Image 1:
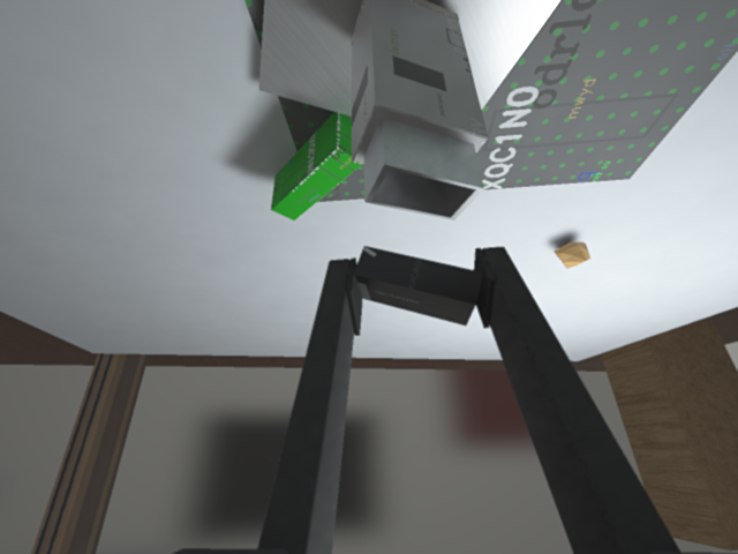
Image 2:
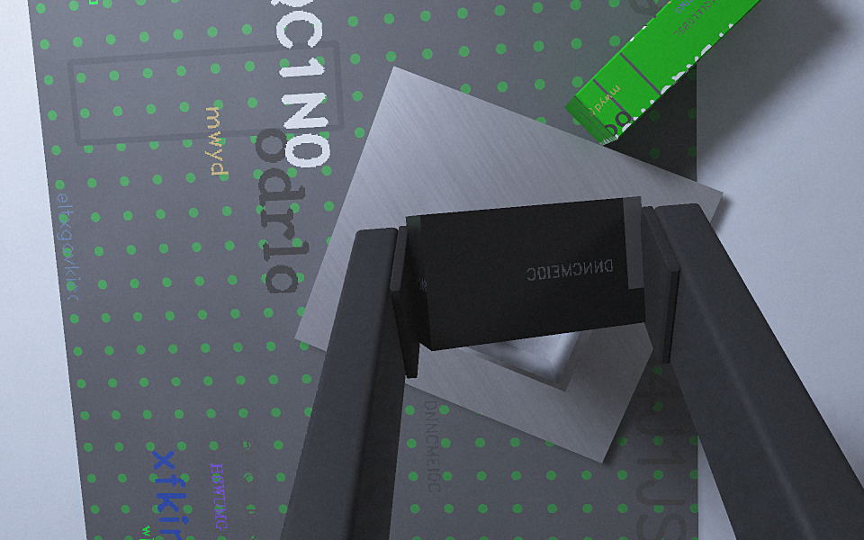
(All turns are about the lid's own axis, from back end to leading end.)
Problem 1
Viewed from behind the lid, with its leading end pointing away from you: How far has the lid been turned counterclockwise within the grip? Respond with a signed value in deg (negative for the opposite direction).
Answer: 0.3
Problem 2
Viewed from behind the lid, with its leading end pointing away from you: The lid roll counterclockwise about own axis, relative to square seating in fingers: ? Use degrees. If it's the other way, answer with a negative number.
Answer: 0.3
